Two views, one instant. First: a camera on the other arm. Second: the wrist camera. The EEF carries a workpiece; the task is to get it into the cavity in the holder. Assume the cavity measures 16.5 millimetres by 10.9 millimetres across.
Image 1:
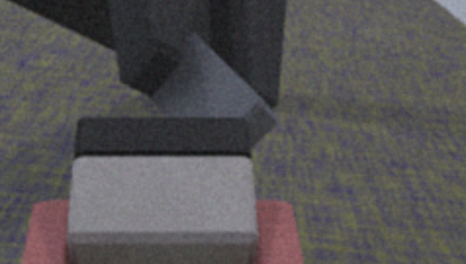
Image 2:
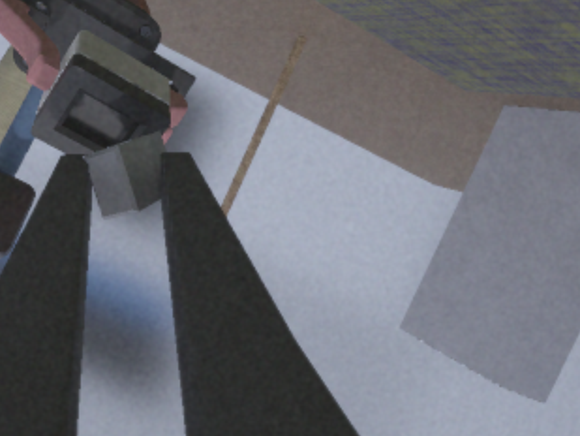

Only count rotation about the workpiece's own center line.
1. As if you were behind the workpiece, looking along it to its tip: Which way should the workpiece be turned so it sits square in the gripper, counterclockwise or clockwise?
Clockwise
